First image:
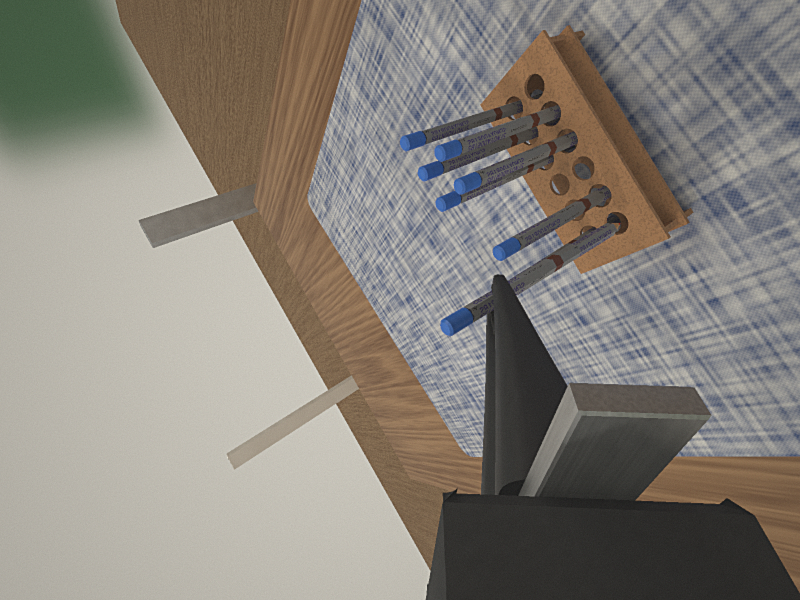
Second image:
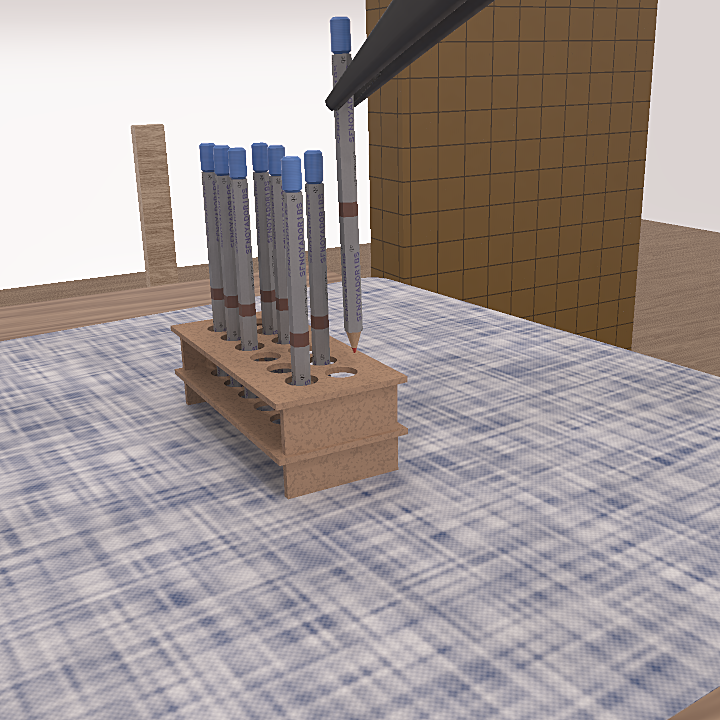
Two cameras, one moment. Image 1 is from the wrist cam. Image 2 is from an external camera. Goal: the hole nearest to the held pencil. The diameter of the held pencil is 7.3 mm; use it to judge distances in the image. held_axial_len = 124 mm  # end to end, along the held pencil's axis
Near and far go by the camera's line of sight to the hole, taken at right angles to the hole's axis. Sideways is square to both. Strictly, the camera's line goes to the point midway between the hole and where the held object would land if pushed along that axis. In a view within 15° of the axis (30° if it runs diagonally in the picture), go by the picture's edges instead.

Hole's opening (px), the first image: [616, 223]
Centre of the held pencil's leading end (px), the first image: [619, 223]
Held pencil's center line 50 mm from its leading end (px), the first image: [562, 258]
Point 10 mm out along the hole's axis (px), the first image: [606, 229]
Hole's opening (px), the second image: [341, 372]
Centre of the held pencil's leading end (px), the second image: [354, 352]
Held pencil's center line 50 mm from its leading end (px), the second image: [349, 226]
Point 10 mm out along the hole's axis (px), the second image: [340, 347]
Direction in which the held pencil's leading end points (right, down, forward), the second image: [0.04, 0.95, 0.30]
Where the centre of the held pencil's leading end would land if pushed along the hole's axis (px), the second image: [355, 369]
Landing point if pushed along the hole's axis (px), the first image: [626, 219]
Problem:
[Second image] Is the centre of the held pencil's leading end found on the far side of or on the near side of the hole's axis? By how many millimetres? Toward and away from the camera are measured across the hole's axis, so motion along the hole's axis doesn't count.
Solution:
Far side, 2.6 mm
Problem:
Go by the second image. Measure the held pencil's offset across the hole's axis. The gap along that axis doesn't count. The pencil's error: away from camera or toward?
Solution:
Away from the camera.
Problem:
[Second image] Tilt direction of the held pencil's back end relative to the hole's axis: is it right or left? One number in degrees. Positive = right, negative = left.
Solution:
-1
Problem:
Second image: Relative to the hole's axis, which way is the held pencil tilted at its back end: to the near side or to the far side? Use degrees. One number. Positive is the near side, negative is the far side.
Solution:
-1
